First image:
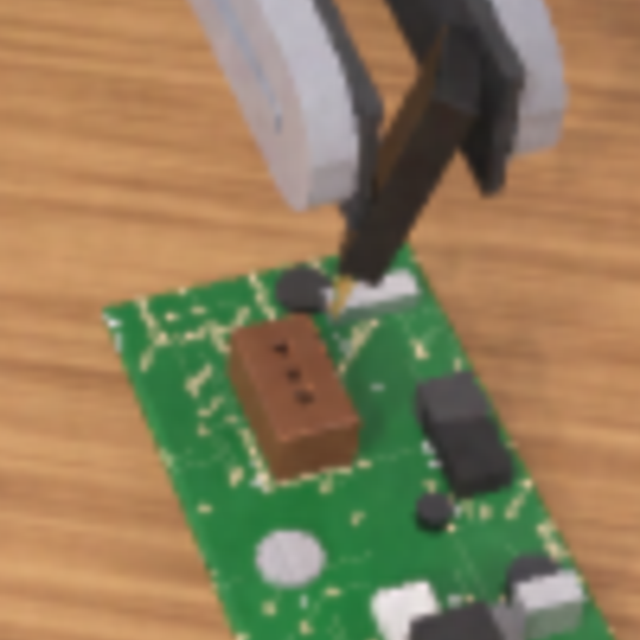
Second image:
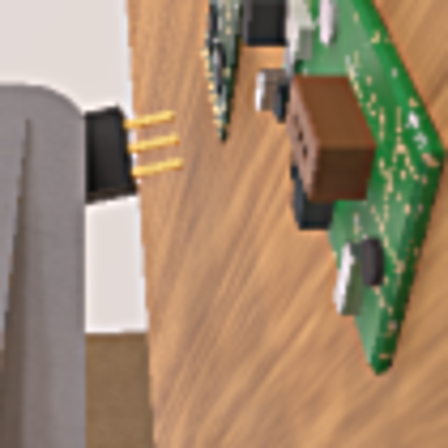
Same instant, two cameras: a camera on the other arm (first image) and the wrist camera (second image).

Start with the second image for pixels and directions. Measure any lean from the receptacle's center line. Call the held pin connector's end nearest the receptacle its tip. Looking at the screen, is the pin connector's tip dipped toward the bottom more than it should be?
No
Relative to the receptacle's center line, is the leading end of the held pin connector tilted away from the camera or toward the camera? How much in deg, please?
toward, 13.2 degrees
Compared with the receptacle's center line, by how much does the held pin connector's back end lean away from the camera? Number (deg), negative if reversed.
13.2
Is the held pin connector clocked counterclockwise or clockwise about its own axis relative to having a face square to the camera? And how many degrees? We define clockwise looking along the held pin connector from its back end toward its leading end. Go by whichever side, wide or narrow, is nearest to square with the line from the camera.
Can't tell exactly from this view: probably between 17.0 degrees counterclockwise and 50.0 degrees counterclockwise. A closer look or another angle would help.
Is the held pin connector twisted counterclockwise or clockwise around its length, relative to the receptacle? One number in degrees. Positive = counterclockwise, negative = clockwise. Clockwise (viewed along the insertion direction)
-29.3
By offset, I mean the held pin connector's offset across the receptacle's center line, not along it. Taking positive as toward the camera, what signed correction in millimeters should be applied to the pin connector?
+3.9 mm
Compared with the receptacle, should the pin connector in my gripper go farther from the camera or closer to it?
It should go closer to the camera.
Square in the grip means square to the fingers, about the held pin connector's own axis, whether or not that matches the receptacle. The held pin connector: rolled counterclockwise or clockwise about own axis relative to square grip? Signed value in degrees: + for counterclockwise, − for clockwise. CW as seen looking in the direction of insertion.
-29.8
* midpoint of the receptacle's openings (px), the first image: [294, 372]
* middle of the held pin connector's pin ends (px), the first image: [338, 288]
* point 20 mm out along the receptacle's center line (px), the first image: [308, 242]
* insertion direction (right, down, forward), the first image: [-0.01, 0.64, 0.77]
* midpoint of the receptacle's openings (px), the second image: [299, 136]
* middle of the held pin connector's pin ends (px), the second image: [177, 139]
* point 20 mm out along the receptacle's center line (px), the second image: [148, 139]
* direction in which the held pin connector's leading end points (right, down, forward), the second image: [0.97, -0.21, -0.12]
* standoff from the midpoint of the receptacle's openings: 15.7 mm
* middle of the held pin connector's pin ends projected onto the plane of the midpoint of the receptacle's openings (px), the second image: [293, 136]
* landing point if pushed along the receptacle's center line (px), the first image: [326, 389]
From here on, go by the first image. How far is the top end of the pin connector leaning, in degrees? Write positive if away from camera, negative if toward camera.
+4.1°
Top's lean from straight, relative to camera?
4.1° away from the camera.
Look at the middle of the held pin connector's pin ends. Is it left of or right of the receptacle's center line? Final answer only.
right
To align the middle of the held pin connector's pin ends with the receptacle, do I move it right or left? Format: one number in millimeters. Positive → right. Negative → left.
-3.5
